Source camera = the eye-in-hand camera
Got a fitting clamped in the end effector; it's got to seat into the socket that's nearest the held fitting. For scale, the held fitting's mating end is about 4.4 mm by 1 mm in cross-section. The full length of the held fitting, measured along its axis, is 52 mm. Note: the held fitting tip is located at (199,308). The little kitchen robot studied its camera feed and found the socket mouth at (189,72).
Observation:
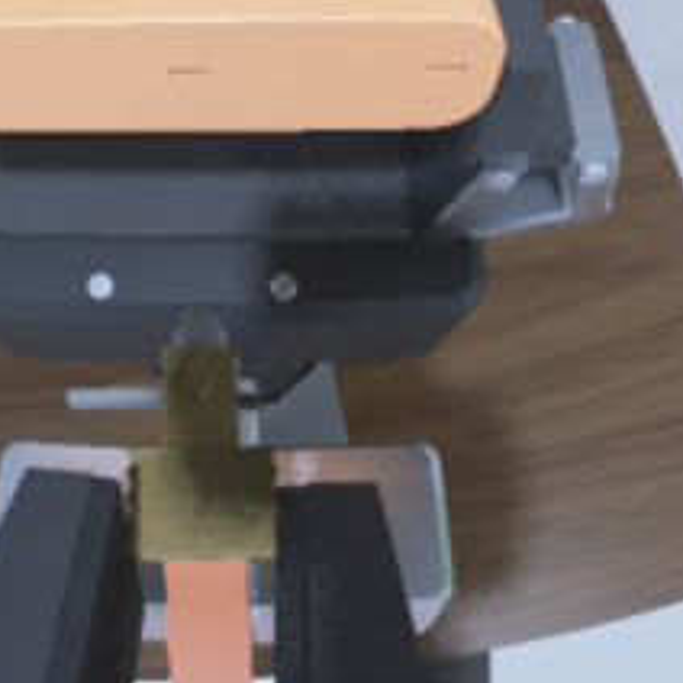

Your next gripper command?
Swing the fitting's tail end 3° left, pivoting on its tip. Shift the fitting 2 mm left and 3 mm to the near side. Then slide it straight in.
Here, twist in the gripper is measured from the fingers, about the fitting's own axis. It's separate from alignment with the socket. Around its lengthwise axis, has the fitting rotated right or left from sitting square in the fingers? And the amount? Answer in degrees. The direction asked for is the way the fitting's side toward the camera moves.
Unclear from this view: probably between 27° left and 4° right. A closer look or another angle would help.
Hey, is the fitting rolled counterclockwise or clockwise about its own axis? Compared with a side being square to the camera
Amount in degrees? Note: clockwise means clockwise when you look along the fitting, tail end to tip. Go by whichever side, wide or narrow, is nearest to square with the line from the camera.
Unclear from this view: somewhere between 19° clockwise and 11° counterclockwise. A closer look or another angle would help.
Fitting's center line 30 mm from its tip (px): (210,627)
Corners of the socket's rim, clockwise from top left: (167,69), (210,68), (211,76), (168,76)
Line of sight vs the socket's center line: 51°
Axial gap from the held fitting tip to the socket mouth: 26 mm
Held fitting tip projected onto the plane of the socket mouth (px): (208,88)
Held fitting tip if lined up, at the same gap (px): (176,296)
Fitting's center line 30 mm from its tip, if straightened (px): (192,627)
